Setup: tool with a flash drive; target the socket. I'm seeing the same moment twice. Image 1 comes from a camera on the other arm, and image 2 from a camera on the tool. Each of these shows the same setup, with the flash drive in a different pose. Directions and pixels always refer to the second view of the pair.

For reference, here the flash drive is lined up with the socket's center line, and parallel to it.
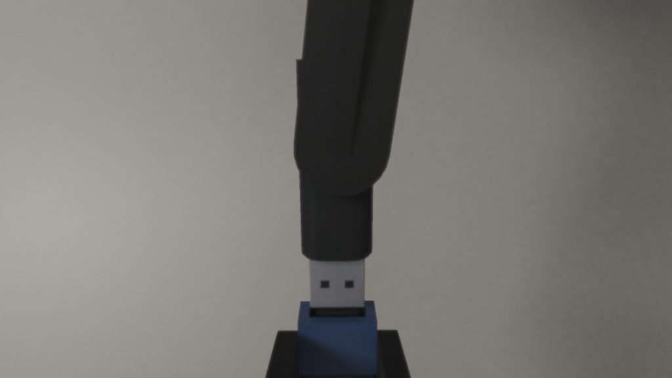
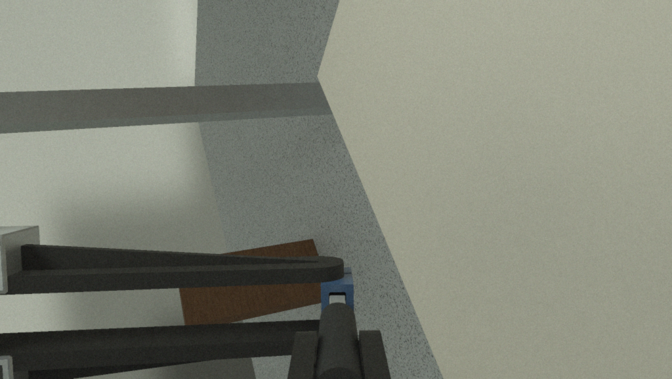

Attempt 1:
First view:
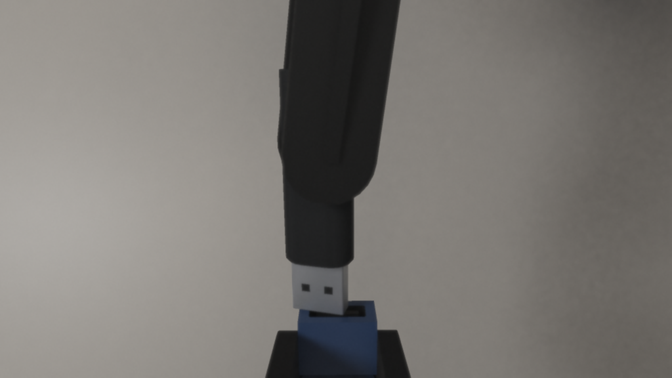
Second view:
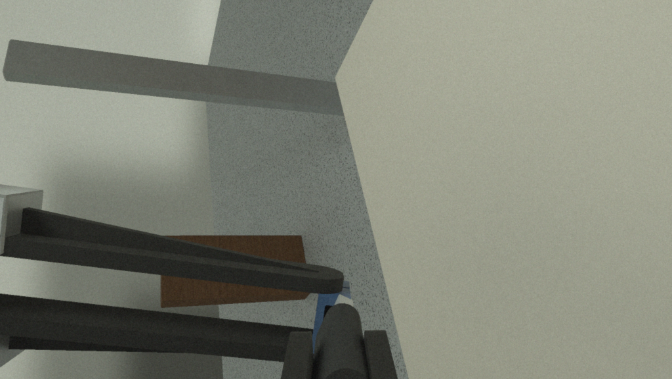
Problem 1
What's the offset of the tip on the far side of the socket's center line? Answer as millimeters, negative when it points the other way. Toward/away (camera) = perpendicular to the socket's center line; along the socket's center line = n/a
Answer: -3.6
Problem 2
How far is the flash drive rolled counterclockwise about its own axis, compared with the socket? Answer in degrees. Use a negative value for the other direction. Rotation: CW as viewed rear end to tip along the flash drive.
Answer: -16
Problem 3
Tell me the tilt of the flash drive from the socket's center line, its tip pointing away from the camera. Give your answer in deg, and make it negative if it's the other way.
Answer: 0
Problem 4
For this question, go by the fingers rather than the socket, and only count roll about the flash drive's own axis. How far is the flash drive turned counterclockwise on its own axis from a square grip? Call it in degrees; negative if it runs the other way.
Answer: -26
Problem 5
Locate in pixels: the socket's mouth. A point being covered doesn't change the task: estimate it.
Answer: (330, 327)
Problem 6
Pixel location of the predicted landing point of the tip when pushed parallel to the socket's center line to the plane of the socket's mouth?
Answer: (337, 315)
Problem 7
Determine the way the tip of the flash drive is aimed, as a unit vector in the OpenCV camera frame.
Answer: [0.00, -0.06, 1.00]
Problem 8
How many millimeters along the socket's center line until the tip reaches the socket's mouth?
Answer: 0.2 mm

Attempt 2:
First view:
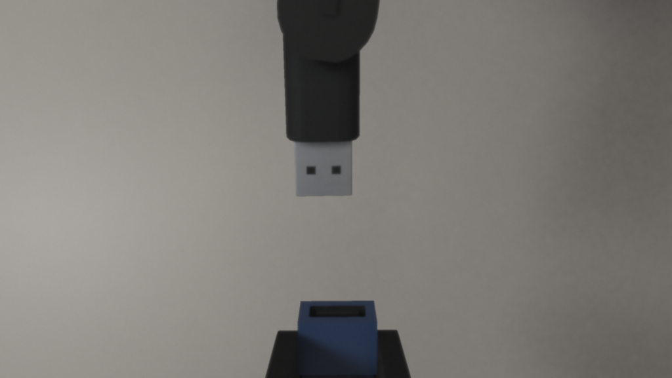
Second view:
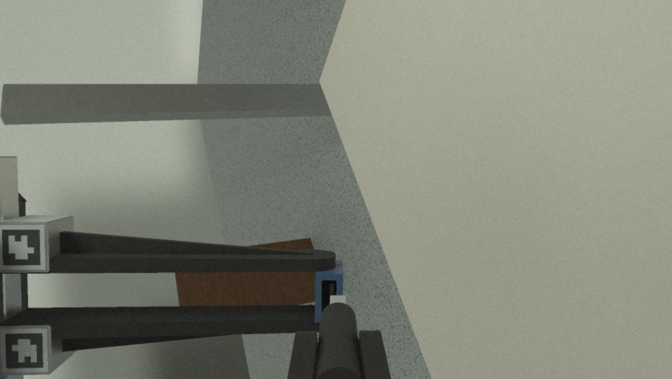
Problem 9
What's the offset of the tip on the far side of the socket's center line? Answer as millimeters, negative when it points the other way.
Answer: -2.7
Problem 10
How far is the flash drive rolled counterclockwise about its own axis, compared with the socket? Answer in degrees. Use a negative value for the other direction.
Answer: 2
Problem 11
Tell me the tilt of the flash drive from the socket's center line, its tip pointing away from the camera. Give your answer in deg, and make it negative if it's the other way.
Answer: 0
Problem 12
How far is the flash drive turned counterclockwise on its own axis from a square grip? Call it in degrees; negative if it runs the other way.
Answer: 0
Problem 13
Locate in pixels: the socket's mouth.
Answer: (328, 298)
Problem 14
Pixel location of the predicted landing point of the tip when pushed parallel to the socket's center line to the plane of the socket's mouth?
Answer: (337, 290)
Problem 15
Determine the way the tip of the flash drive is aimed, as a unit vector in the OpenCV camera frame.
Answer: [0.00, -0.06, 1.00]
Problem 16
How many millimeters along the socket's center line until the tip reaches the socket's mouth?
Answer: 26.7 mm
